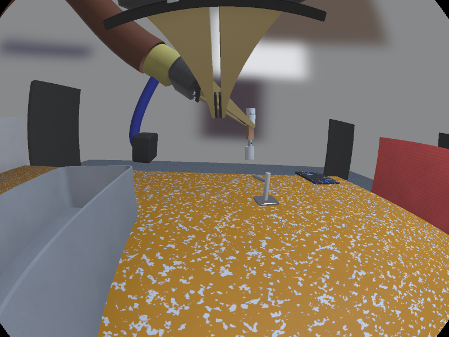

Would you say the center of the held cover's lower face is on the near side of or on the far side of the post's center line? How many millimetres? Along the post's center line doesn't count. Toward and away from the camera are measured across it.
Unclear from this view: probably between 39 mm to the near side and 13 mm to the near side. A closer look or another angle would help.
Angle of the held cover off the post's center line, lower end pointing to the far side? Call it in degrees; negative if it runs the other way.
-1
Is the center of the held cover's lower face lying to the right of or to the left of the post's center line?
left
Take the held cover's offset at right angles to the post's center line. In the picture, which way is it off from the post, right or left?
left
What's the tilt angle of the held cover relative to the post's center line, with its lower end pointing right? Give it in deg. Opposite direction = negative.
2
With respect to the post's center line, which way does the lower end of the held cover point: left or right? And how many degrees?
right, 2°
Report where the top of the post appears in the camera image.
(268,172)
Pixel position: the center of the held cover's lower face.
(249,159)
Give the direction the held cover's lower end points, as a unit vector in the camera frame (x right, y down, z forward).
[-0.02, 0.98, 0.20]
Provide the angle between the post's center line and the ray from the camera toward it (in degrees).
77°
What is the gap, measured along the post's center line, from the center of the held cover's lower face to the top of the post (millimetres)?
20 mm
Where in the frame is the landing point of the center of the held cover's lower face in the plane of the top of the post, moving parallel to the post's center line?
(248,174)
